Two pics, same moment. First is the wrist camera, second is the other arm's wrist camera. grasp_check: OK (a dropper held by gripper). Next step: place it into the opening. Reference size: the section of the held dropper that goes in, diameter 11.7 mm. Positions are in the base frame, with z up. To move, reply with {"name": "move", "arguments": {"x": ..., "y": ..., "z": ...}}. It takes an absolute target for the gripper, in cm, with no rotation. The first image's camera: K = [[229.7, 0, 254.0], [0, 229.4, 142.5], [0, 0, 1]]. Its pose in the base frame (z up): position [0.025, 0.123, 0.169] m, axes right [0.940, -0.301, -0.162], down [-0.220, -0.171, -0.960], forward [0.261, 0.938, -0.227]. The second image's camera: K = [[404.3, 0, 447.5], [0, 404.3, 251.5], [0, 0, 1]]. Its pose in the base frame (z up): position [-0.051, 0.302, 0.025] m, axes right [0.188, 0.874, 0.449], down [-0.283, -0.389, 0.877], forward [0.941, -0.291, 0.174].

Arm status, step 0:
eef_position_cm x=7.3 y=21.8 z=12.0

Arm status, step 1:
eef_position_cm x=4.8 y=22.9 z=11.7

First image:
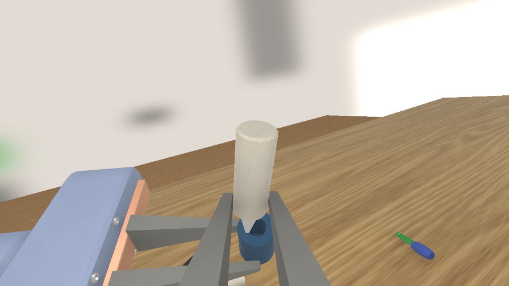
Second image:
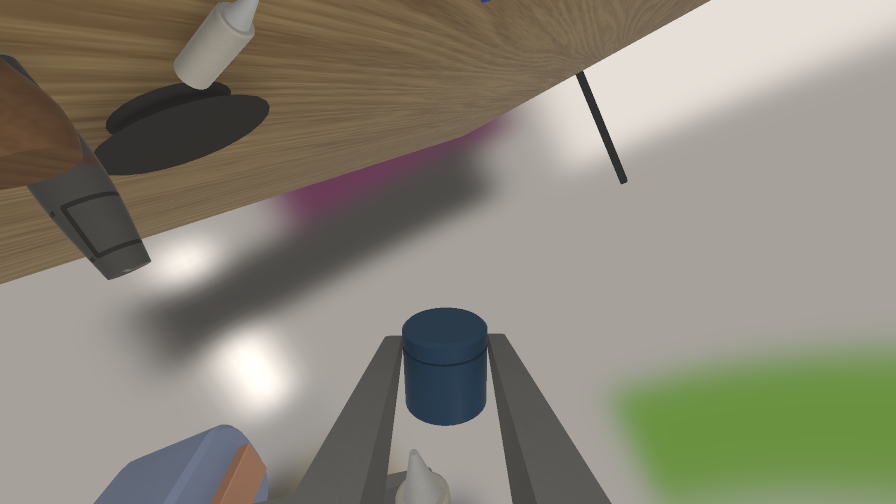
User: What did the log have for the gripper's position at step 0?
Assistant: x=7.3 y=21.8 z=12.0
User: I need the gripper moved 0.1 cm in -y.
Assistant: {"name": "move", "arguments": {"x": 4.8, "y": 22.8, "z": 11.7}}
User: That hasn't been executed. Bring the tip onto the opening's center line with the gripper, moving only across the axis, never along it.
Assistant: {"name": "move", "arguments": {"x": 5.7, "y": 23.7, "z": 12.1}}
